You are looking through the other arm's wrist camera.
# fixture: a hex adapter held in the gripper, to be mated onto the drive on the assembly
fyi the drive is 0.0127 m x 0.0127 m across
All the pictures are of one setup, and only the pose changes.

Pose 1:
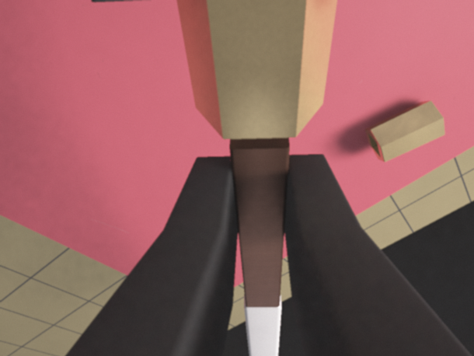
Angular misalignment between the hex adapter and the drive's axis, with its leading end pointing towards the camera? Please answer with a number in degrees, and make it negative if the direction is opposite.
0
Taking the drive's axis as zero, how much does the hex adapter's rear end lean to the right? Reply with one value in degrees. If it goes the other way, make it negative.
0
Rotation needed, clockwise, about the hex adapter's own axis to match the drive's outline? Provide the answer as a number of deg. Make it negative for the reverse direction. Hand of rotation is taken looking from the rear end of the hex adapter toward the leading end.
0
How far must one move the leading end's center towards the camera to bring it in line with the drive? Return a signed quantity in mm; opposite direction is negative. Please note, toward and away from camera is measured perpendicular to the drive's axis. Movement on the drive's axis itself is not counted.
0.0
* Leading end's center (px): (258, 107)
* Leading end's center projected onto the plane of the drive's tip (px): (259, 131)

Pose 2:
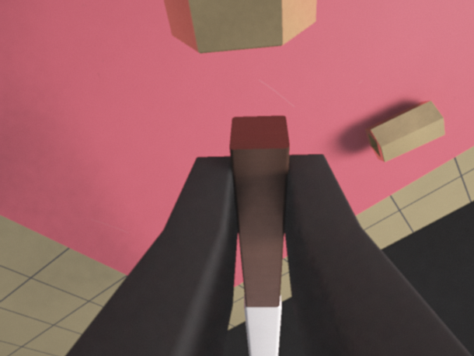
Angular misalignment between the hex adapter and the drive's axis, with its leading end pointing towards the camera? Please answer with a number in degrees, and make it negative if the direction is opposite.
3
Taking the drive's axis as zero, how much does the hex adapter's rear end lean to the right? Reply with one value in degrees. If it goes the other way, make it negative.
-3
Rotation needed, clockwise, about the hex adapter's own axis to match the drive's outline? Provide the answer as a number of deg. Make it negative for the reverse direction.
0
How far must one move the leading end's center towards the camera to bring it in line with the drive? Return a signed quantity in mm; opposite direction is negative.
2.9
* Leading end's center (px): (242, 30)
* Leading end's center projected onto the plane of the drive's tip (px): (247, 124)

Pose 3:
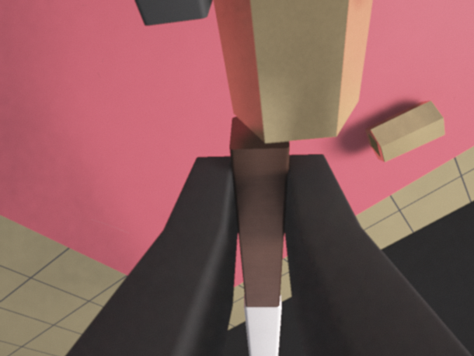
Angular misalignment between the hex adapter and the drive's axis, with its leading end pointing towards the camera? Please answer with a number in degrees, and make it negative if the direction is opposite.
-1
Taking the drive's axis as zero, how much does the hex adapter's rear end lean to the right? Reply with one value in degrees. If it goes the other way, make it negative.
-5
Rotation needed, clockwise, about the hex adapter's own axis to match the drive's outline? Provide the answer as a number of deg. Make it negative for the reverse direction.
0
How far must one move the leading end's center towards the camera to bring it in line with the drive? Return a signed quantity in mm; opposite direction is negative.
1.8
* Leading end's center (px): (294, 108)
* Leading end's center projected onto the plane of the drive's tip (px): (293, 127)

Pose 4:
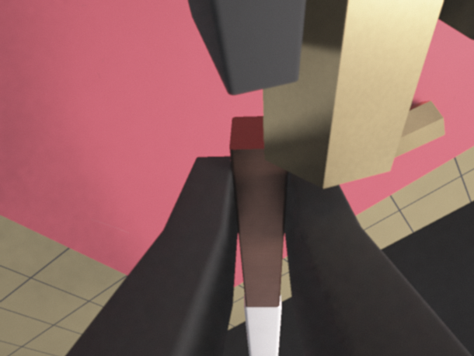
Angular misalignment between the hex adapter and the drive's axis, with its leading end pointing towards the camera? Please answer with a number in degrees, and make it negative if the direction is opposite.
2
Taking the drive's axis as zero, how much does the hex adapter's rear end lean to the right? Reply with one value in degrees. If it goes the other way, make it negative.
-1
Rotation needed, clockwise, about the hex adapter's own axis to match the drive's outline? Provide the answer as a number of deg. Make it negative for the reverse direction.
18
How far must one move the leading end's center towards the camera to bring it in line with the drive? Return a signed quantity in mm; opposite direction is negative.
-5.3
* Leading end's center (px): (326, 146)
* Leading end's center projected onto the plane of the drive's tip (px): (325, 149)

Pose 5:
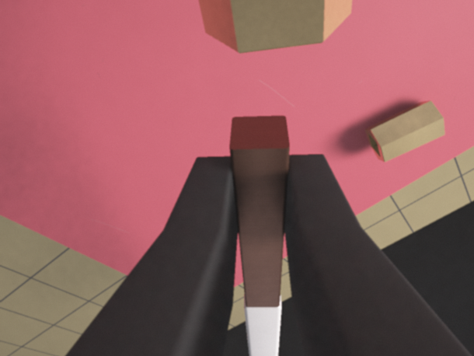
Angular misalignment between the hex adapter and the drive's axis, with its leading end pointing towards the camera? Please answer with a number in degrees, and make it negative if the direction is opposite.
0
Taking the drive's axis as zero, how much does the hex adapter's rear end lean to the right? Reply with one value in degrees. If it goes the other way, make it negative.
-5
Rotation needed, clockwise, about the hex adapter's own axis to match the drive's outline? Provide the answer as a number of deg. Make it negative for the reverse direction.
0
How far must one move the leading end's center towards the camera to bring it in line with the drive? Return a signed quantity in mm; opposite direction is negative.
3.2
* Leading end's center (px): (276, 24)
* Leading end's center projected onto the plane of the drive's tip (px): (274, 123)

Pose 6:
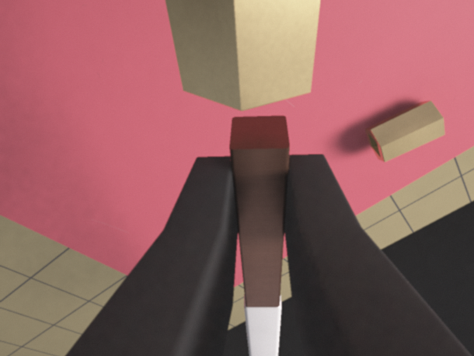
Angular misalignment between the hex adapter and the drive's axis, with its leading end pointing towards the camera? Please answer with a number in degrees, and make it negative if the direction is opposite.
0
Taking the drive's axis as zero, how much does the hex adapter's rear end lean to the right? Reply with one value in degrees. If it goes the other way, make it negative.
0
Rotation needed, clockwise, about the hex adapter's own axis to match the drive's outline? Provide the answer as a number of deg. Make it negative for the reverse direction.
25
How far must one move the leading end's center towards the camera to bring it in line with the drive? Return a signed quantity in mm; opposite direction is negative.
0.1
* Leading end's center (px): (249, 76)
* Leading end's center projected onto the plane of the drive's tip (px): (251, 131)

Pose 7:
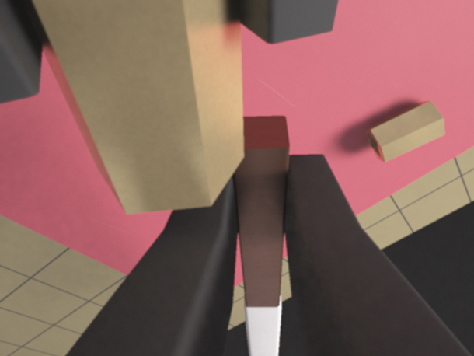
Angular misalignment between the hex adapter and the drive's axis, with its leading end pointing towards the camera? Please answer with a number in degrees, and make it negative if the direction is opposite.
-1
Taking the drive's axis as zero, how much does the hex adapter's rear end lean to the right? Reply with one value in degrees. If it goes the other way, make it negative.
2
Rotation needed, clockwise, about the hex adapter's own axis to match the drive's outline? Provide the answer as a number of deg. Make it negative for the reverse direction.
8
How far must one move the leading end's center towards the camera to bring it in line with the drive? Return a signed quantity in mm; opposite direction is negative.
-11.6
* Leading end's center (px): (172, 164)
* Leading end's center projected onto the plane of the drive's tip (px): (175, 176)

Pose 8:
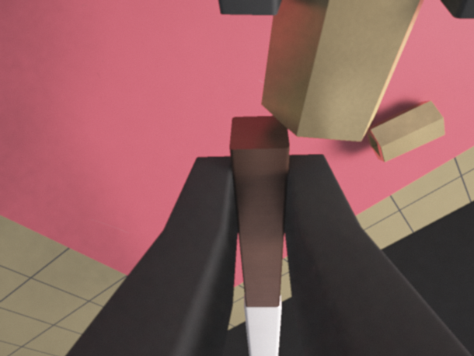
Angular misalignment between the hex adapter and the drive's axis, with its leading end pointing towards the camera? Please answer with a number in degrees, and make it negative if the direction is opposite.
1
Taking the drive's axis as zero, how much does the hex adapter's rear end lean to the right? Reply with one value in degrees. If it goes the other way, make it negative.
8
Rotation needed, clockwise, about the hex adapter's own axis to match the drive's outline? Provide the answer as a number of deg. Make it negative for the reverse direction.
1
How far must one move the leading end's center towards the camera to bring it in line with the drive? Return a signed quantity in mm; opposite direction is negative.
6.2
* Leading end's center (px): (318, 110)
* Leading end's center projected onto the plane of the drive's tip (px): (317, 118)
